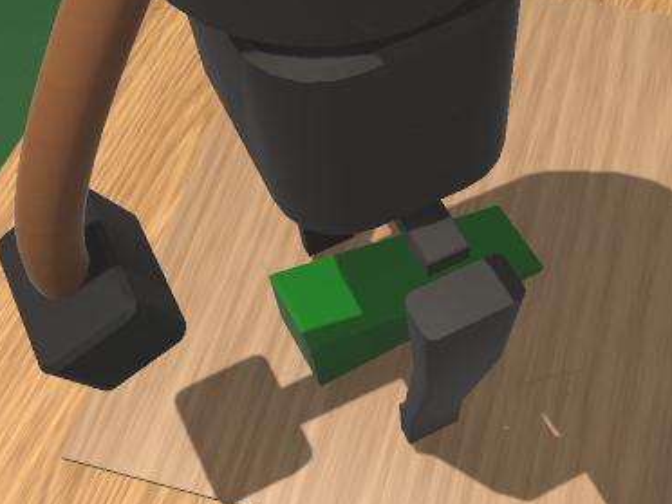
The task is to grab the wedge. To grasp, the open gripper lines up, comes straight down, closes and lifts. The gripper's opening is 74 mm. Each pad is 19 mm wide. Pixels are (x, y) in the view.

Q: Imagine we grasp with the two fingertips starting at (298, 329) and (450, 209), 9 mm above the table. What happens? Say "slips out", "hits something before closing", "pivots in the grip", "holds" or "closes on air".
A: hits something before closing
